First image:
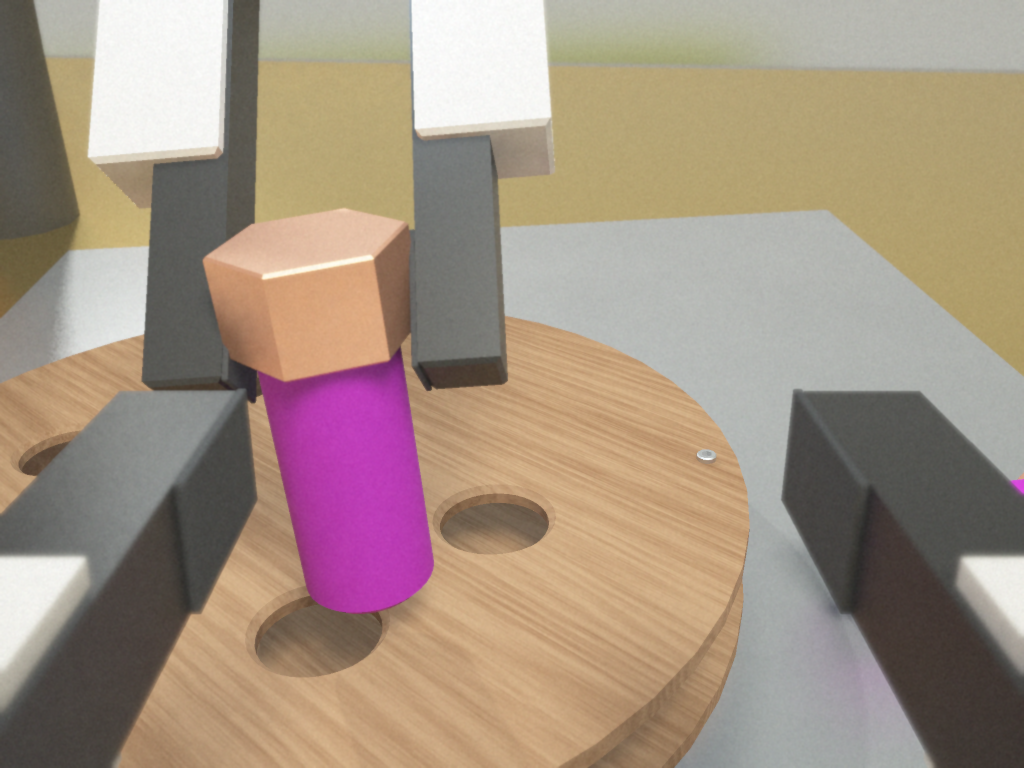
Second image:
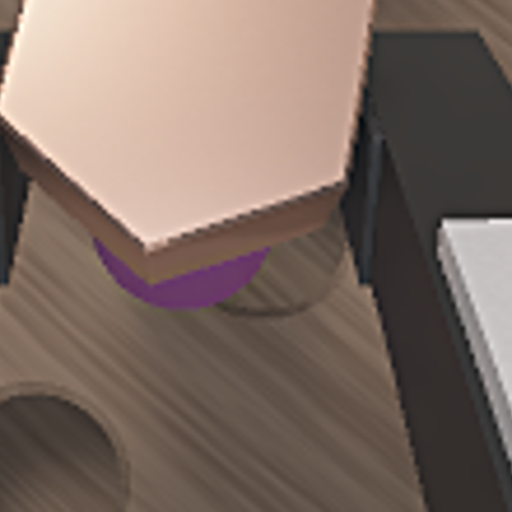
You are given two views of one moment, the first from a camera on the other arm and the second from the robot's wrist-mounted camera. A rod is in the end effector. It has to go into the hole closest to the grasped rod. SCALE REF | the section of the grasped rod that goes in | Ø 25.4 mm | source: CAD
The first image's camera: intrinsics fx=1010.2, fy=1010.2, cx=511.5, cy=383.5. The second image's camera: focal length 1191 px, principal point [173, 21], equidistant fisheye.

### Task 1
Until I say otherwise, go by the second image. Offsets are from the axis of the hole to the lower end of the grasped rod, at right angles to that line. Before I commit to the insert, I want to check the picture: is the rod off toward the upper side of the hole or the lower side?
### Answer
It's off toward the lower side in the picture.
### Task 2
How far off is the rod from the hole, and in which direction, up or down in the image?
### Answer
1.8 mm down
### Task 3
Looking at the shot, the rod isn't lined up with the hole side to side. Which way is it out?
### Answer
Left
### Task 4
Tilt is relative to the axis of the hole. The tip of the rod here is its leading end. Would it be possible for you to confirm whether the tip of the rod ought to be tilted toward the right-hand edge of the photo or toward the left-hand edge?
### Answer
It ought to be tilted toward the right-hand edge.
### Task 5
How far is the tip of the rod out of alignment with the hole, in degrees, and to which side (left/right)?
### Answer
3 degrees, left
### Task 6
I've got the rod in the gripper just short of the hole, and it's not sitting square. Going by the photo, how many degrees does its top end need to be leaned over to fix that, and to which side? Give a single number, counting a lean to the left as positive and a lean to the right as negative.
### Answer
3°
